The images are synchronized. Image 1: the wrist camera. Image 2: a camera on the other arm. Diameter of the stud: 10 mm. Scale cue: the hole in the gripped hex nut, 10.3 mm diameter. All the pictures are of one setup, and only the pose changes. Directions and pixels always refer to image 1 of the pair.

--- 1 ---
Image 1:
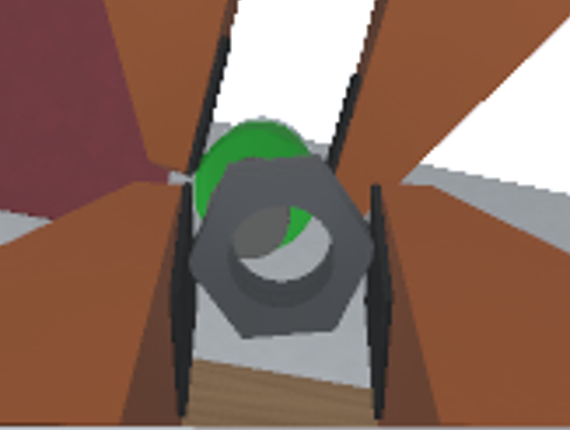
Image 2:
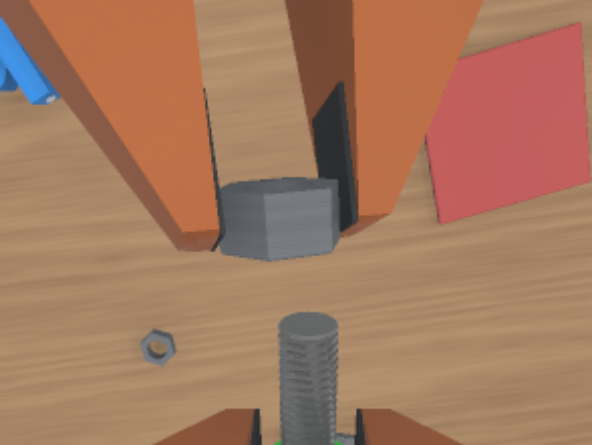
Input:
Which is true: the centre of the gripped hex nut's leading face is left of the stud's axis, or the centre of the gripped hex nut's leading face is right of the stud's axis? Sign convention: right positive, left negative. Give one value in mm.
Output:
4
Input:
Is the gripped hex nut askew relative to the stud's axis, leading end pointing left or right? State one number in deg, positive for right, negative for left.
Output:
-1
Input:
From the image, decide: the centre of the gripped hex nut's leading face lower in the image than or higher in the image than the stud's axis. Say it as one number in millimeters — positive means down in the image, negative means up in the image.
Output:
0
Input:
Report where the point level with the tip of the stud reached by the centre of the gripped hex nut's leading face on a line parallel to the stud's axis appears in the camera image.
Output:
x=282, y=217

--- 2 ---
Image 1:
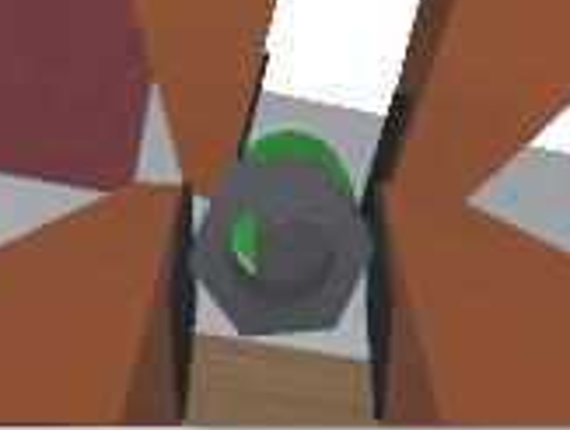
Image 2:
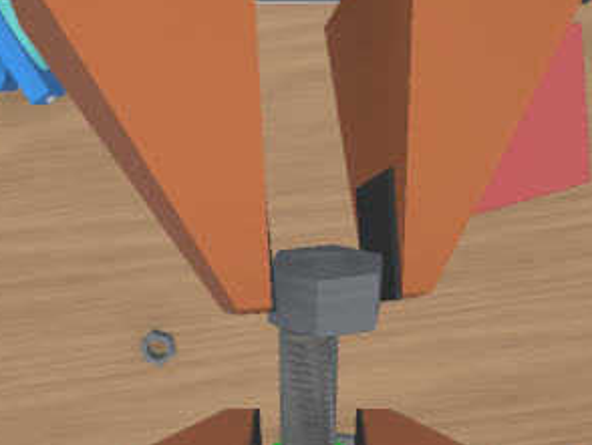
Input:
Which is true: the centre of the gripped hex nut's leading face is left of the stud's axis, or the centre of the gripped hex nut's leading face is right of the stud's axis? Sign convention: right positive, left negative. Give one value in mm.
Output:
-2
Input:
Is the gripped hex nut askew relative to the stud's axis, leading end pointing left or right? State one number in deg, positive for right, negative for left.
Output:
1
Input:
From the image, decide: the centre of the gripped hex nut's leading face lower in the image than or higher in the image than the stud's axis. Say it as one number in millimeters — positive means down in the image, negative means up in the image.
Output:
-3
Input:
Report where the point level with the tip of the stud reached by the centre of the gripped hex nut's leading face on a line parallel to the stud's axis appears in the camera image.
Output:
x=281, y=229

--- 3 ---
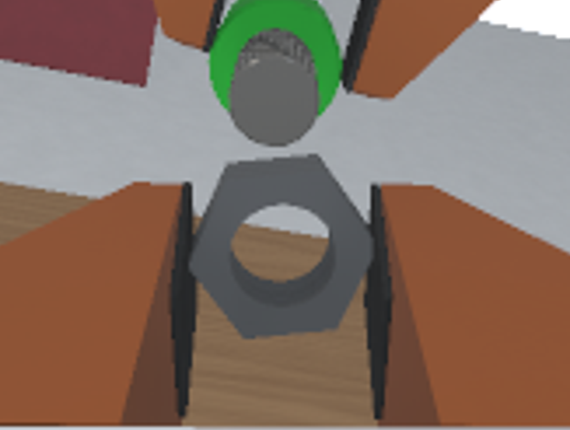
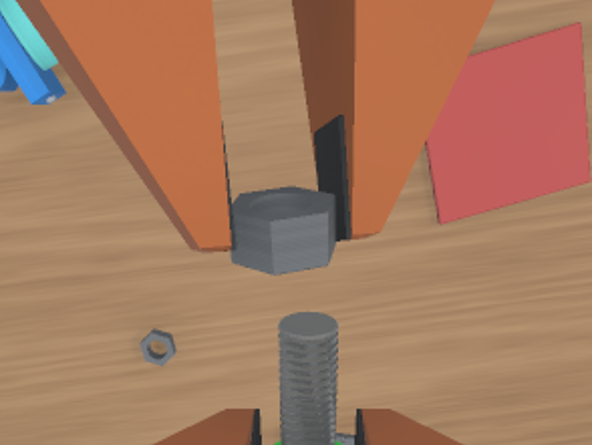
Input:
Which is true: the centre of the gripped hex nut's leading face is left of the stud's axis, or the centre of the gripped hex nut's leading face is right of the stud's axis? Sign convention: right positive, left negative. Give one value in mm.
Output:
1
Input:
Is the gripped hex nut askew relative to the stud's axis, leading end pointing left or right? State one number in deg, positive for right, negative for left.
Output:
-2
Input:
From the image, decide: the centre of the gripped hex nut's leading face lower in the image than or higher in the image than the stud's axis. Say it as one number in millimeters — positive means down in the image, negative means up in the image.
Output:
12
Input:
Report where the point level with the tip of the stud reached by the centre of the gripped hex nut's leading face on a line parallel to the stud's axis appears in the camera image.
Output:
x=279, y=216

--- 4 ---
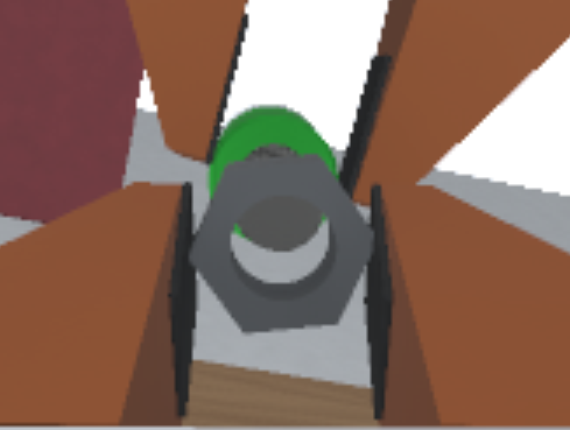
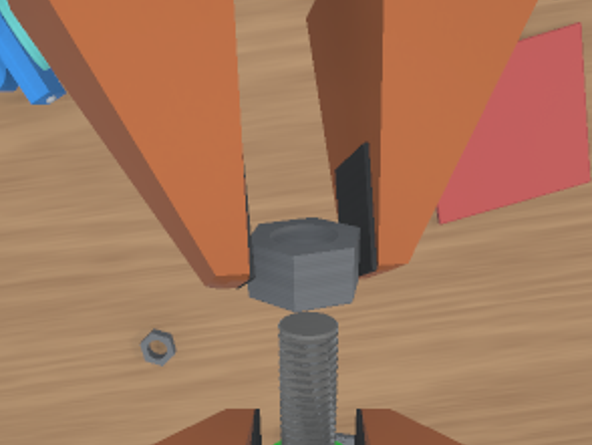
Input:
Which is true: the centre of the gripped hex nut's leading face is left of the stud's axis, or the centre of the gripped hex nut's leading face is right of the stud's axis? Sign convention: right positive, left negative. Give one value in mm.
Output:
0
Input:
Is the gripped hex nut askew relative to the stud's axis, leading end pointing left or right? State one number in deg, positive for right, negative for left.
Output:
-1
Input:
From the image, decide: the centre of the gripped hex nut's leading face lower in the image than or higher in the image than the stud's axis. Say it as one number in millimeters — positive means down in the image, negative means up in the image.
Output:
2
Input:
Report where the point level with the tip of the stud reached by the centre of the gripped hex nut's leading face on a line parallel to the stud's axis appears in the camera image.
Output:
x=278, y=228

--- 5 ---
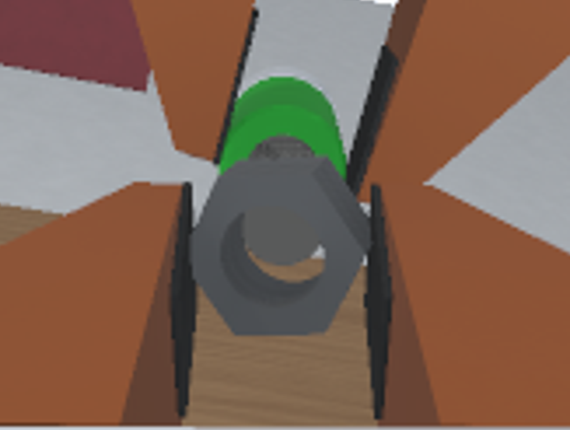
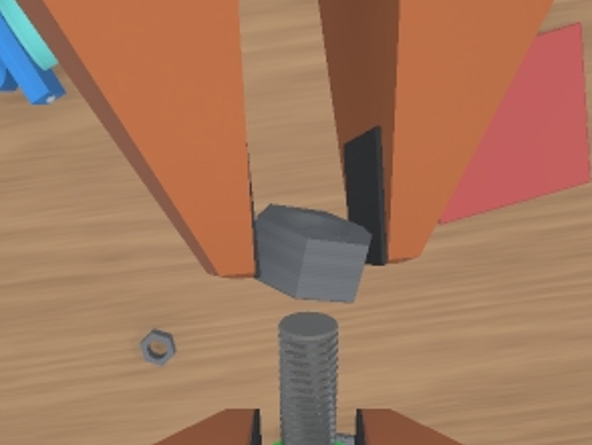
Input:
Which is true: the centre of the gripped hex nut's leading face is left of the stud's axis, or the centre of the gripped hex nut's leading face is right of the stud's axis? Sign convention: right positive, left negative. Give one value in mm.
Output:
1
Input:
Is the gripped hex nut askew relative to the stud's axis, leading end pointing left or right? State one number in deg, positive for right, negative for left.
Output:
13
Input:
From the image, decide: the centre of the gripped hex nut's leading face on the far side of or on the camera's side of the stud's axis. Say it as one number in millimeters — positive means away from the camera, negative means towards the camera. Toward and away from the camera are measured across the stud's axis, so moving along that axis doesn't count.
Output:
-1
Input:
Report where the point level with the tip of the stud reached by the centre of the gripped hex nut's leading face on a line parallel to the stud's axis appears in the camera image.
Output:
x=290, y=214

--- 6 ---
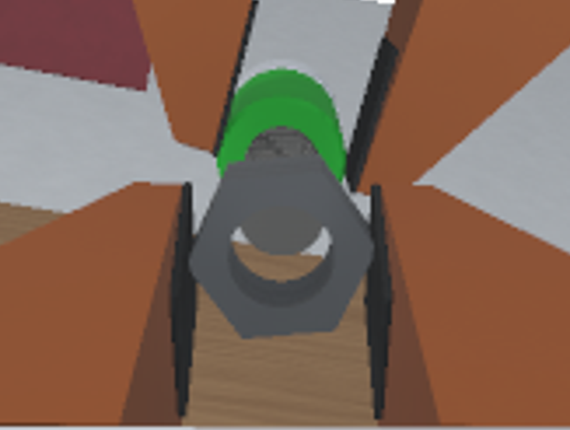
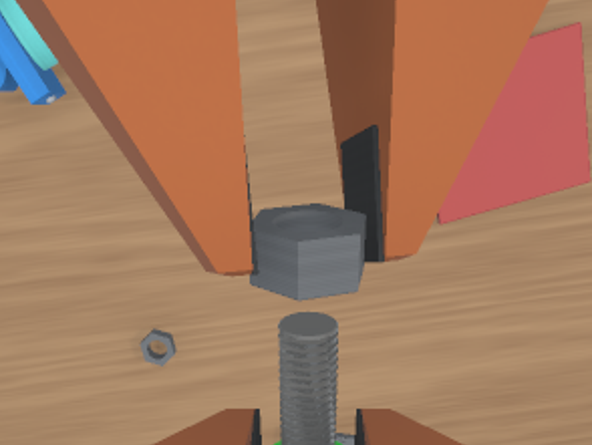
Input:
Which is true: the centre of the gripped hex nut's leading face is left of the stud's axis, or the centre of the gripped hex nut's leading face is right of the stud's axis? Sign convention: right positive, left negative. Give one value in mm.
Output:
0
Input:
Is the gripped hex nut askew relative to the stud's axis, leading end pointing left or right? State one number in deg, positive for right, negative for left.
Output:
0
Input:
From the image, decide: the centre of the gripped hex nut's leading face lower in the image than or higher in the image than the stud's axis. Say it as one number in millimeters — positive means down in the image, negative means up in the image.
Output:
0
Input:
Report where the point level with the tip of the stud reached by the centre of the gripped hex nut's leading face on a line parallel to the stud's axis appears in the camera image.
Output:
x=281, y=214
